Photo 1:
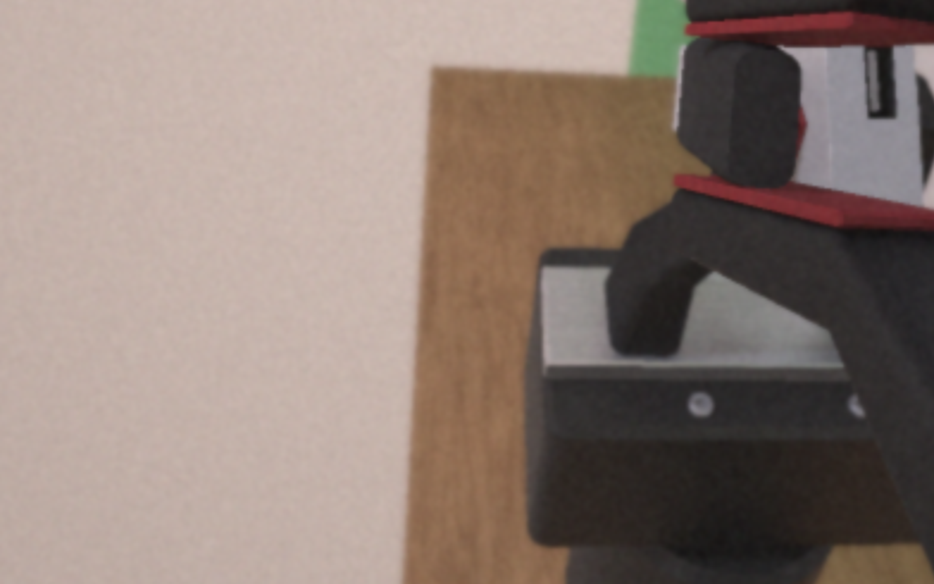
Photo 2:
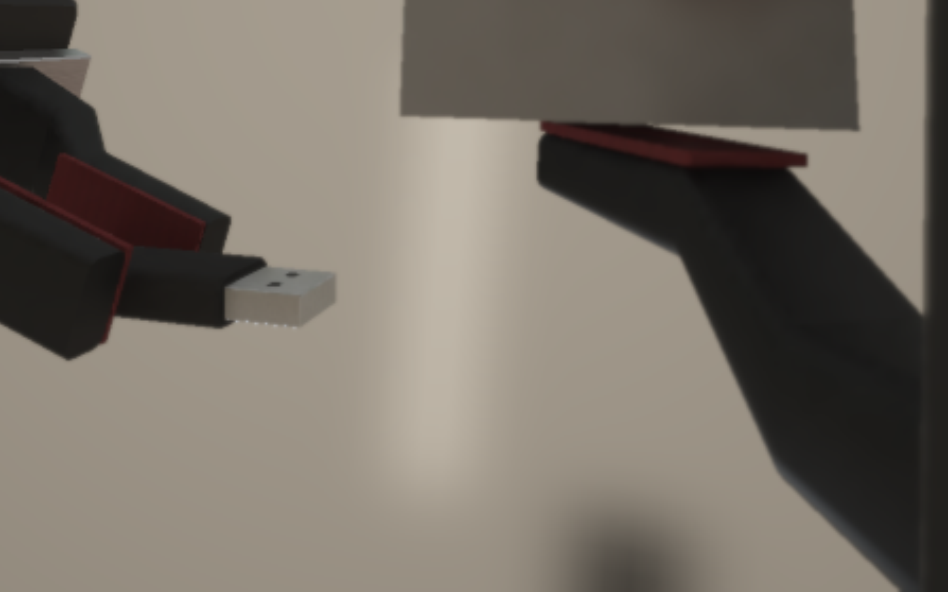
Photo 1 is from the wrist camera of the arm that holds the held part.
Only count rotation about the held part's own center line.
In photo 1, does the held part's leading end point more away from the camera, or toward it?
Away

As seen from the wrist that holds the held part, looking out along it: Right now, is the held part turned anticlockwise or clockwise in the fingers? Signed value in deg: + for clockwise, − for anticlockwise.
0

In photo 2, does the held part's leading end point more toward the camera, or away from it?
Toward
